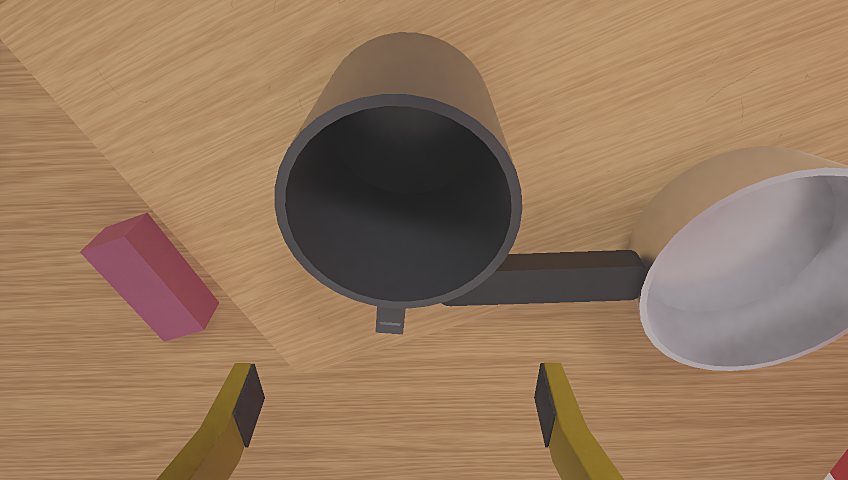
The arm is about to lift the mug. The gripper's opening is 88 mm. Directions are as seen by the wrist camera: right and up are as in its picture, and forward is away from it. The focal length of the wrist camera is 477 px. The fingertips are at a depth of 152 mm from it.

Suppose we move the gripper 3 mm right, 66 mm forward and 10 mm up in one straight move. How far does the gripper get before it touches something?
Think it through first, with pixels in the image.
Path of the gripper's tip: [398, 380] to [412, 316]
Height above the table: 123 mm to 62 mm
Nothing is in the way.
Answer: All the way
